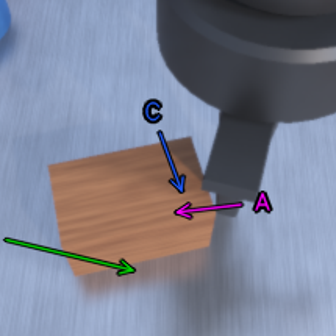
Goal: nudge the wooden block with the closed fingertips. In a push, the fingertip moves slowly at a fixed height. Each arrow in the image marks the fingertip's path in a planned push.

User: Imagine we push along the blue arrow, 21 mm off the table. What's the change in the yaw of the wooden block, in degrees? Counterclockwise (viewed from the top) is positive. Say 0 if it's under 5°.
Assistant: -34
